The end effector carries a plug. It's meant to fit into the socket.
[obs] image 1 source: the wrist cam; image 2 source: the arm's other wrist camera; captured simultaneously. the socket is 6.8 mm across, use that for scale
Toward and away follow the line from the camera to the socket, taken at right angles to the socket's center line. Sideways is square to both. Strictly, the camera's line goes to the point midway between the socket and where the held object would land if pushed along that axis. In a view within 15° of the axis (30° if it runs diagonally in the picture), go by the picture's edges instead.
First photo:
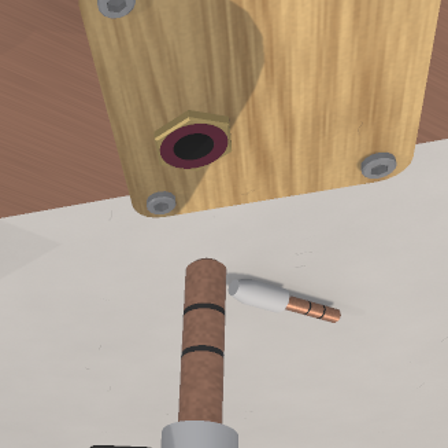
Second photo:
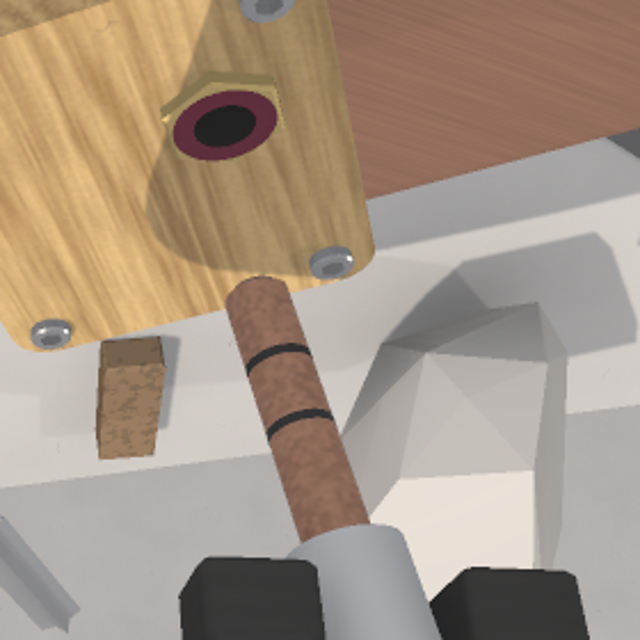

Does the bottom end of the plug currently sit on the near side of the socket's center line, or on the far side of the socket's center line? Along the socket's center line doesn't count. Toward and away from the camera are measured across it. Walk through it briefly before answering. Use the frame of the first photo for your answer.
The first photo: leading end at (206, 265), socket at (193, 146)
The second photo: leading end at (253, 289), socket at (224, 126)
Let g be the gap along the axis, d the offset away from the first photo's camera, and s the offset to the right in the first photo
s ≈ 0.4 mm
In the first photo it looks 19.2 mm out along the axis: 0.75 g + 0.66 d = 19.2
In the second photo it looks 16.4 mm out along the axis: 0.77 g - 0.64 d + 0.01 s = 16.4
Solving: g = 23.4 mm, d = 2.5 mm
Answer: Far side
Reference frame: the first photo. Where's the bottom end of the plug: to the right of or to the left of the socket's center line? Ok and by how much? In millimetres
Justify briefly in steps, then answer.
Leading end at (206, 265), socket at (193, 146)
Gap along the axis ≈ 23.4 mm
Pushed straight in, it lands at (196, 155)
Its miss has a component of 2.2 px right
Scale that way ≈ 6.05 px/mm
Offset = 2.2 / 6.05 = 0.4 mm
Answer: Right, 0.4 mm
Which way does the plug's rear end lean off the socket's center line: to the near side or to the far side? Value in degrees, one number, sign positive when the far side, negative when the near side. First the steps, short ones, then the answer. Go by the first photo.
If it were straight, the plug would be seen about 56° from end-on
It's seen about 57° from end-on
Its rear end leans 57 - 56 = 1° to the far side, so its leading end points to the near side
Answer: 1
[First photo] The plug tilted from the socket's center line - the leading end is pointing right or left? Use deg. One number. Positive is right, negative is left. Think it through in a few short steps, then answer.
Leading end at (206, 265)
30 mm back along its center line: (199, 434)
If it were straight, that would be at (220, 433)
The difference has a component of 21.2 px left
At about 7.09 px/mm, that's 21.2 / 7.09 = 3.0 mm
Its rear end leans asin(3.0 / 30) = 6° that way, so its leading end points right
Answer: 6
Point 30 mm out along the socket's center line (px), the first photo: (205, 292)
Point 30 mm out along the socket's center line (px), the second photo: (271, 355)
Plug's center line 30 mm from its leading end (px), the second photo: (342, 553)
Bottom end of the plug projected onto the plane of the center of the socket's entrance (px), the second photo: (218, 113)
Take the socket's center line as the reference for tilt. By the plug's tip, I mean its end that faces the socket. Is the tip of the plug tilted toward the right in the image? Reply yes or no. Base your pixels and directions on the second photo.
no
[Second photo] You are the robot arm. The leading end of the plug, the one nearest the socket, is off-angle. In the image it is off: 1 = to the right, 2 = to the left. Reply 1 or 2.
2
